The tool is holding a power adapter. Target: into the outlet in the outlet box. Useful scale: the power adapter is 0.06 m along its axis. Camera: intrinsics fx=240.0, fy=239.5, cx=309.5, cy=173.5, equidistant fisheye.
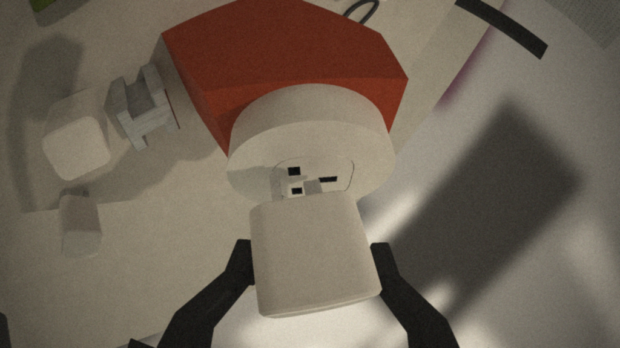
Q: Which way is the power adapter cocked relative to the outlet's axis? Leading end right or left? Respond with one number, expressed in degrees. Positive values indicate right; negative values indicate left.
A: -6
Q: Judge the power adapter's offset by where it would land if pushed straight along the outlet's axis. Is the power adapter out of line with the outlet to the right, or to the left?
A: left
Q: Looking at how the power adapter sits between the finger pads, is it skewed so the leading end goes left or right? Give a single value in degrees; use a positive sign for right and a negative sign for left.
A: -12
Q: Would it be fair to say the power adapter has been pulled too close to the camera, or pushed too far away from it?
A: pulled
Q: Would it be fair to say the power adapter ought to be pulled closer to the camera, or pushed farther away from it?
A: pushed
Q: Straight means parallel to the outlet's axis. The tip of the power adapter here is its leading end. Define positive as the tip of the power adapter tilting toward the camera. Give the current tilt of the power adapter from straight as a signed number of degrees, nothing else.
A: -6
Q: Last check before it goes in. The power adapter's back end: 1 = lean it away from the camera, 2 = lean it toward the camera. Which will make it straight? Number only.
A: 1
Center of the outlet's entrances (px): (313, 180)
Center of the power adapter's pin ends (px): (296, 184)
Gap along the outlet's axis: 5.2 mm
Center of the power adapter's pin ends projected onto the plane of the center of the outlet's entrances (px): (295, 175)
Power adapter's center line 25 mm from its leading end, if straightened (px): (299, 233)
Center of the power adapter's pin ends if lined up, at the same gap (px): (314, 189)
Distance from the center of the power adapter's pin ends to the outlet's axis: 11.5 mm
